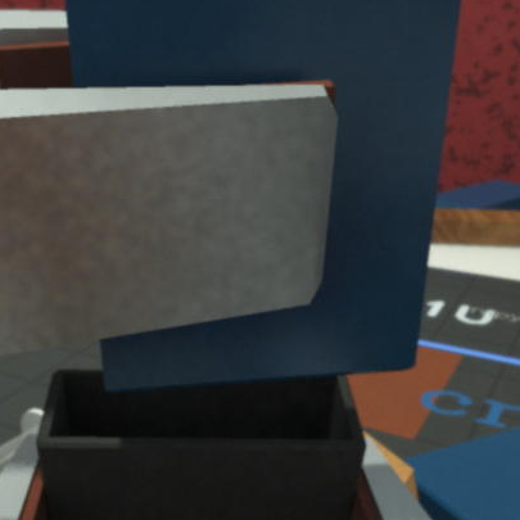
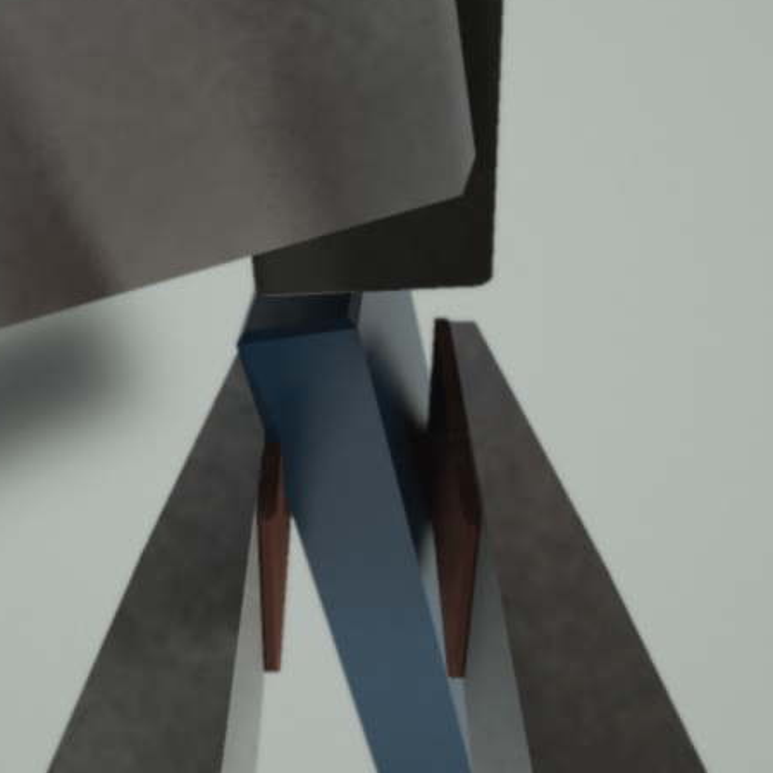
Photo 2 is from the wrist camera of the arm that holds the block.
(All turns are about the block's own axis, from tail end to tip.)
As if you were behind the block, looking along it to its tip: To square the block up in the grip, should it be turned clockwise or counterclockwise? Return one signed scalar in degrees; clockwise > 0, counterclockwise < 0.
5.0
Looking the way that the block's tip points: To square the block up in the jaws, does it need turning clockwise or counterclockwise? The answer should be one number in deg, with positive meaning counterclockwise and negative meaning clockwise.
-5.0
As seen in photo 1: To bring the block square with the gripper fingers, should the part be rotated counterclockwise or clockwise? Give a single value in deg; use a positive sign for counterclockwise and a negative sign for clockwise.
-5.0
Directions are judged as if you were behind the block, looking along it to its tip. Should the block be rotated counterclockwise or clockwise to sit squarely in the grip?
clockwise
